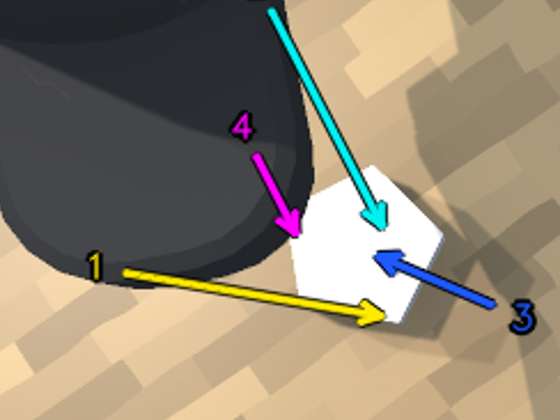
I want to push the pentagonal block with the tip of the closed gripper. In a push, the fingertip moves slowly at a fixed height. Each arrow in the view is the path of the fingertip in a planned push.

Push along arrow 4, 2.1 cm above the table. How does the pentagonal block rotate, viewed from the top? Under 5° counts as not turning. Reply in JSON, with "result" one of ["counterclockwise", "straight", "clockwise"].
{"result": "counterclockwise"}
